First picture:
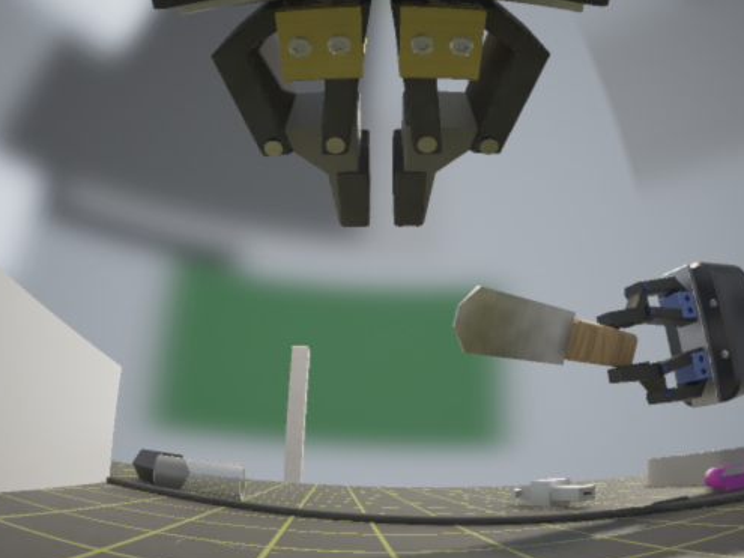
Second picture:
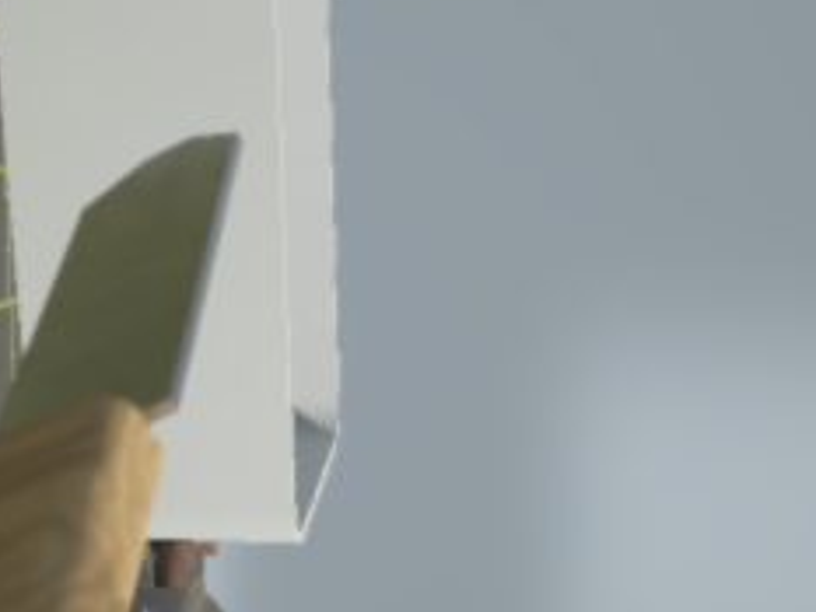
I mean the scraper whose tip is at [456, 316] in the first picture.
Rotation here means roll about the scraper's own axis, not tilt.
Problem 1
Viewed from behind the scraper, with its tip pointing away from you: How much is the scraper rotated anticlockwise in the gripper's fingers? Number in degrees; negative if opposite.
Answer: 27
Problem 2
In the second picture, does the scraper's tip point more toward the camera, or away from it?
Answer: Away
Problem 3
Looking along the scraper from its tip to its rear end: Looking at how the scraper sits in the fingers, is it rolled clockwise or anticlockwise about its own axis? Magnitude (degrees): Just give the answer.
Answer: 27° clockwise
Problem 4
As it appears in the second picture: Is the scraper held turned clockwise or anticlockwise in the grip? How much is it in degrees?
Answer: 27° anticlockwise
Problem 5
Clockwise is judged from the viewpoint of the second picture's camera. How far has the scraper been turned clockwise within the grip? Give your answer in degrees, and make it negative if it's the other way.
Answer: -27
